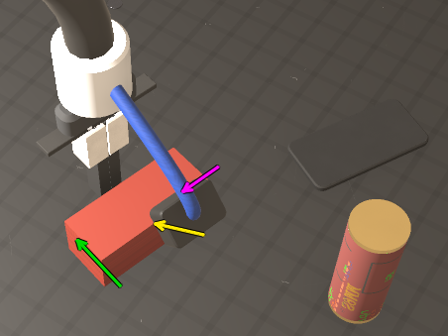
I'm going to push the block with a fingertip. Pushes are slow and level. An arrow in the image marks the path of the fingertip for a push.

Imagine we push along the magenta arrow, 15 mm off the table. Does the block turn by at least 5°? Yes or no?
No
